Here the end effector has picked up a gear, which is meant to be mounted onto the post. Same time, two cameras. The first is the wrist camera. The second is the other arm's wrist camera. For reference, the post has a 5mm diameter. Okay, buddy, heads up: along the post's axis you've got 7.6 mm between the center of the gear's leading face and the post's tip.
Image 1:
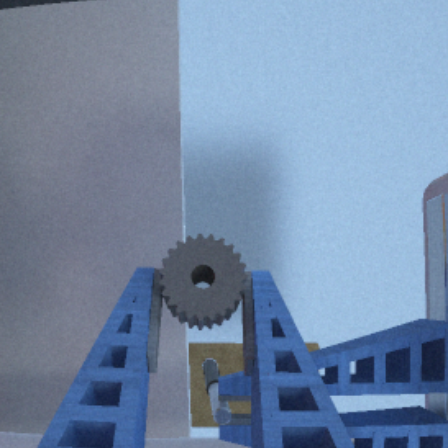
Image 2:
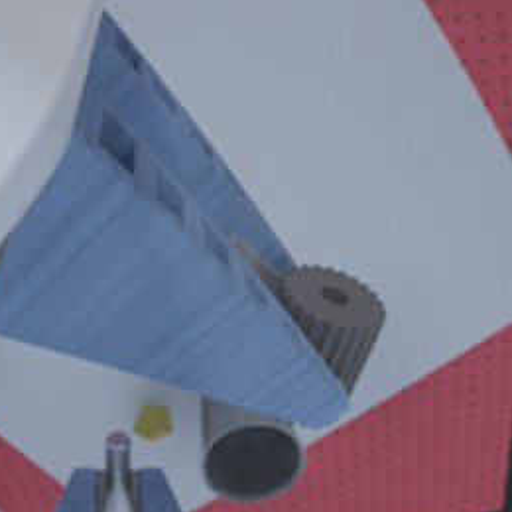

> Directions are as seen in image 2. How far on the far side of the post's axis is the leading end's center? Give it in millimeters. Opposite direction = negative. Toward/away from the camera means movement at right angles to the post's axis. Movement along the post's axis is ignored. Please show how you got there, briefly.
Leading end at (295, 391), post at (118, 438)
Gap along the axis ≈ 7.6 mm
Pushed straight on, it lands at (289, 419)
Its miss has a component of 40.2 px away from the camera
Scale that way ≈ 3.72 px/mm
Offset = 40.2 / 3.72 = 10.8 mm
So: 10.8
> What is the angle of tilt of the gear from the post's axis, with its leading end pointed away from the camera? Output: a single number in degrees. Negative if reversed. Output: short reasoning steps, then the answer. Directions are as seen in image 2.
Leading end at (295, 391)
20 mm back along its center line: (330, 307)
If it were straight, that would be at (314, 306)
The difference has a component of 2.4 px away from the camera
At about 3.37 px/mm, that's 2.4 / 3.37 = 0.7 mm
Its rear end leans asin(0.7 / 20) = 2° that way, so its leading end points towards the camera
So: -2
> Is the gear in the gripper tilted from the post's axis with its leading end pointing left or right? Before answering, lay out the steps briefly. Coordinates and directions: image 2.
Leading end at (295, 391)
20 mm back along its center line: (330, 307)
If it were straight, that would be at (314, 306)
The difference has a component of 16.5 px right
At about 5.71 px/mm, that's 16.5 / 5.71 = 2.9 mm
Its rear end leans asin(2.9 / 20) = 8° that way, so its leading end points left
So: Left
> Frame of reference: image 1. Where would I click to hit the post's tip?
(222, 416)
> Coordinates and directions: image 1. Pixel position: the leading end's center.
(202, 292)
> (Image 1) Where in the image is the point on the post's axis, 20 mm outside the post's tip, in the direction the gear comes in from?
(226, 432)
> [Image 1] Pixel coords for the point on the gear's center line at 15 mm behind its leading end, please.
(202, 282)
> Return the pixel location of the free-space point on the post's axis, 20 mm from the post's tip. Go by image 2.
(118, 357)
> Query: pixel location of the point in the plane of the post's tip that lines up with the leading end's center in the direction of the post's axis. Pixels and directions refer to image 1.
(202, 292)
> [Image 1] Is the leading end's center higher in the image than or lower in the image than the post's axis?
Higher
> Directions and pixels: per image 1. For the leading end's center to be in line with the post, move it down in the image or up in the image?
Down
